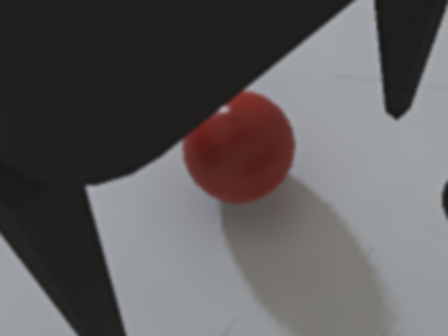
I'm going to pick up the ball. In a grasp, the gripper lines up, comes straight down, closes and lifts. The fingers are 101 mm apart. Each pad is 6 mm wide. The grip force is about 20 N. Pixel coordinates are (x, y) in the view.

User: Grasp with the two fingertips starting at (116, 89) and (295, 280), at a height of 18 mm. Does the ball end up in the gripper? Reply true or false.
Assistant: false
